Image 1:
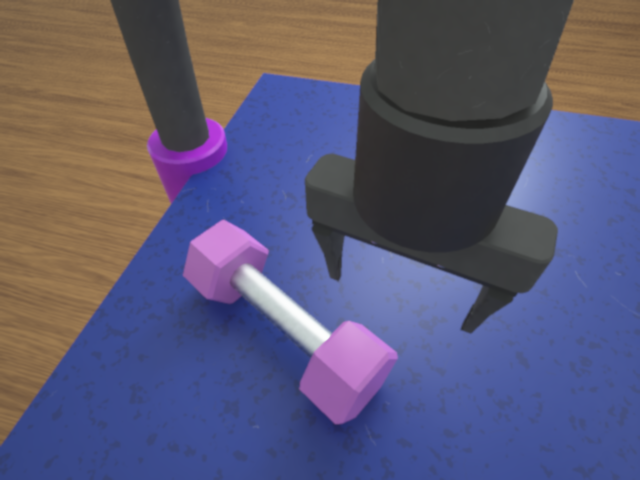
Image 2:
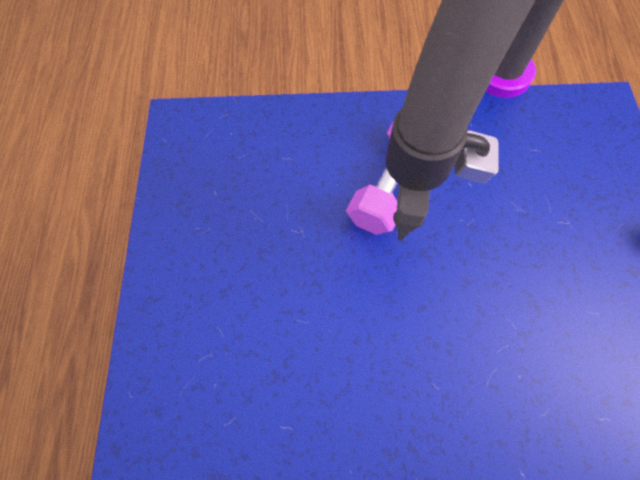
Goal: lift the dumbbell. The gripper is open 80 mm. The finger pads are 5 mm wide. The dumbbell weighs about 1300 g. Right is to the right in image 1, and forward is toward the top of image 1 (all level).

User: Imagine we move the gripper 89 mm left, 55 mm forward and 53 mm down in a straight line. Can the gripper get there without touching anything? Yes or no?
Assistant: No
